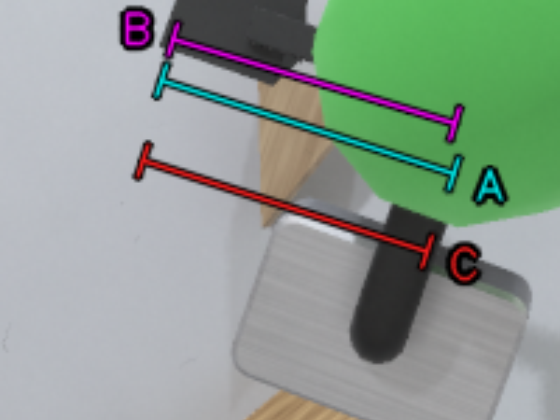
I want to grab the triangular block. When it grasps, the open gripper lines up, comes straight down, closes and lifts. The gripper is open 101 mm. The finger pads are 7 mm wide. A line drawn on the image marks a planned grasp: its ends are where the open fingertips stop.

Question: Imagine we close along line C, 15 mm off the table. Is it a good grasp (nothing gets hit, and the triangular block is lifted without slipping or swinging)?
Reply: Yes
